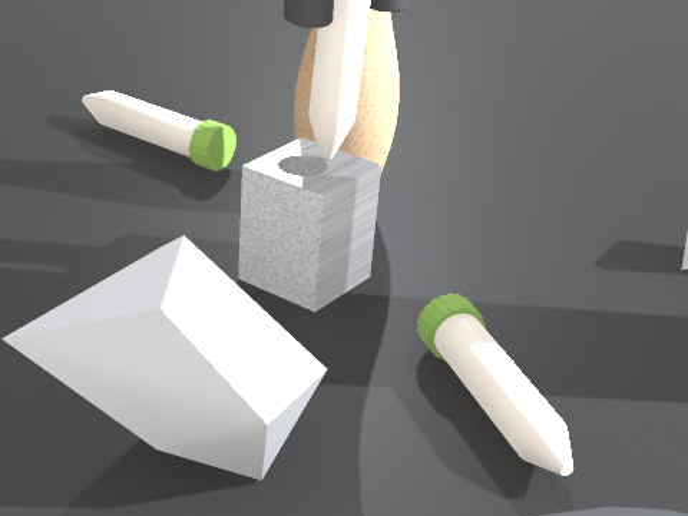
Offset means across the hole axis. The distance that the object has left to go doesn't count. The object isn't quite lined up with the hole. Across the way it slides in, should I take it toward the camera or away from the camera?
toward

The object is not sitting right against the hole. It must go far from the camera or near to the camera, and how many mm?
Near to the camera, by 5.6 mm.

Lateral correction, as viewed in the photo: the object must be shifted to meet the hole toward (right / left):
Left

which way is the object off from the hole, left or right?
right

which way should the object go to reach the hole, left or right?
left

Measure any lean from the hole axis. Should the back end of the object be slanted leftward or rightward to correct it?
It should be slanted leftward.

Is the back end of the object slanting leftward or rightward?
It slants rightward.

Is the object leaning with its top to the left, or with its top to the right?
Top to the right
